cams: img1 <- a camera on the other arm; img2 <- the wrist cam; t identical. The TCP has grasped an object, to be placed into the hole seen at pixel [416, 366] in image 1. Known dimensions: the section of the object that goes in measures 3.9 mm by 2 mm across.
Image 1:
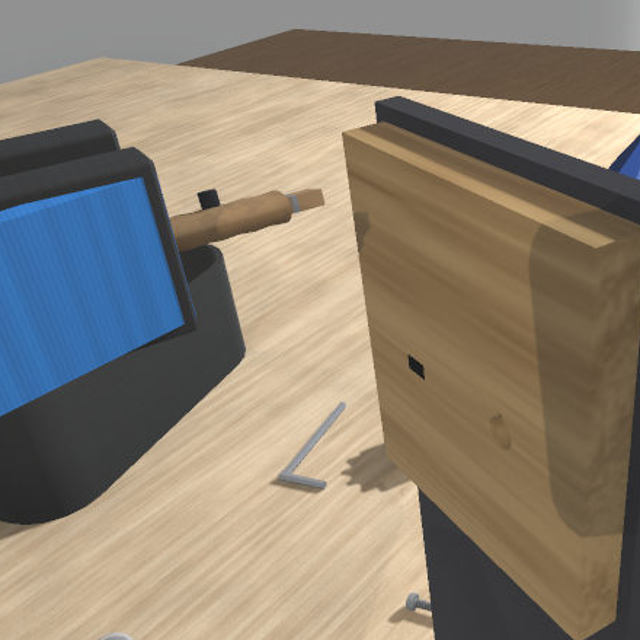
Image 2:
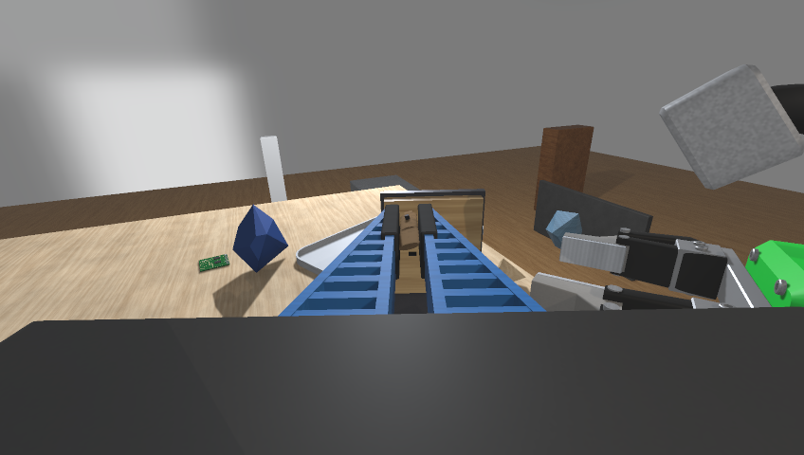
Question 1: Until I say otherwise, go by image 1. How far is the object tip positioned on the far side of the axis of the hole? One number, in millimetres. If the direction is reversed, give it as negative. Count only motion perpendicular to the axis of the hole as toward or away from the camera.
-12

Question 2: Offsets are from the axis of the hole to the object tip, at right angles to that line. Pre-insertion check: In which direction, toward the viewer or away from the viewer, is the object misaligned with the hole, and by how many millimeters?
Toward the viewer, 12 mm

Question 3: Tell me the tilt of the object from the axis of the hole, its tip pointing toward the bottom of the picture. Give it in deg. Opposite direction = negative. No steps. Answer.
0.8

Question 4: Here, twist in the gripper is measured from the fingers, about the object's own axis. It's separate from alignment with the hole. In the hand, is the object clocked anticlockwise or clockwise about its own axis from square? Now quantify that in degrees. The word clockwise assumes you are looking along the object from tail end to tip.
14.6° anticlockwise

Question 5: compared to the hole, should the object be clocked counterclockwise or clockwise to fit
clockwise

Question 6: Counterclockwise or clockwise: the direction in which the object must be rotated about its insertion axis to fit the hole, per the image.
clockwise
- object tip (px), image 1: (317, 196)
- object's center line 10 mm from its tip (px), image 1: (242, 216)
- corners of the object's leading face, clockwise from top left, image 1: (309, 188), (321, 188), (325, 204), (313, 204)
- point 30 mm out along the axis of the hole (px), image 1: (226, 442)
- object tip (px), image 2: (408, 213)
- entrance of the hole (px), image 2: (412, 253)
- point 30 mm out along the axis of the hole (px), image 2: (413, 282)
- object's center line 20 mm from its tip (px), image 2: (408, 228)
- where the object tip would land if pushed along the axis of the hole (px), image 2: (408, 206)
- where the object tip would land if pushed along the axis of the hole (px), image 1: (390, 175)
